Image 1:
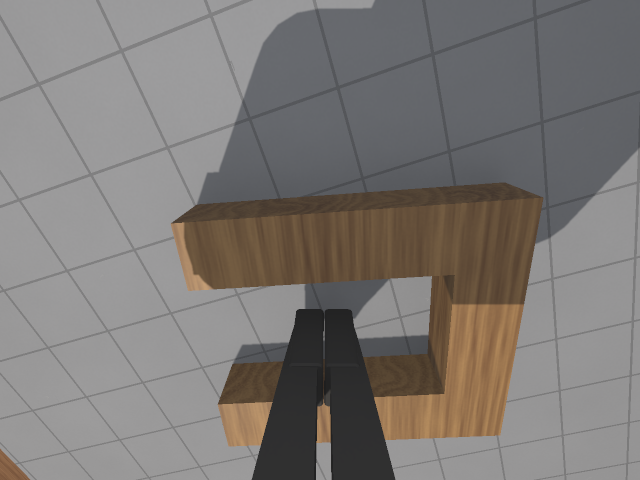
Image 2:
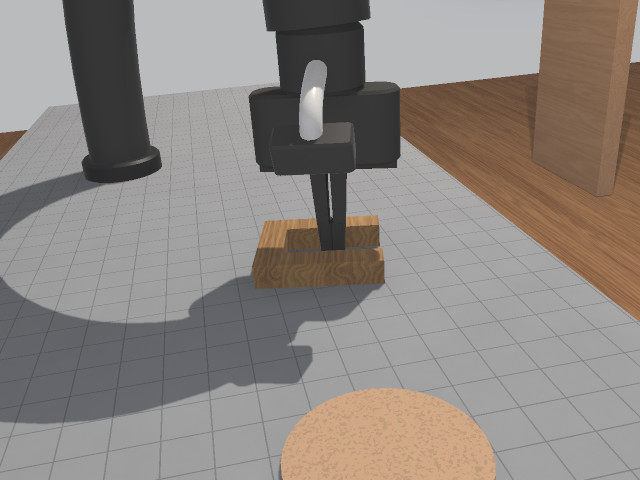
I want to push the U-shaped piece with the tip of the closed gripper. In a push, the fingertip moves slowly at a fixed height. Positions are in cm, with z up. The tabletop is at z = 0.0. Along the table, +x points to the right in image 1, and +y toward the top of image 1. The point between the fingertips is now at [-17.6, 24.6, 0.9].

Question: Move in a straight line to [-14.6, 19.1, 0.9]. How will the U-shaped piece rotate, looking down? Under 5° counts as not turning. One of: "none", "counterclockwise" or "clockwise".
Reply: counterclockwise

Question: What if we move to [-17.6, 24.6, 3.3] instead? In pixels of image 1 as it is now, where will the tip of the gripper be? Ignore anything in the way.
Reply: [323, 385]
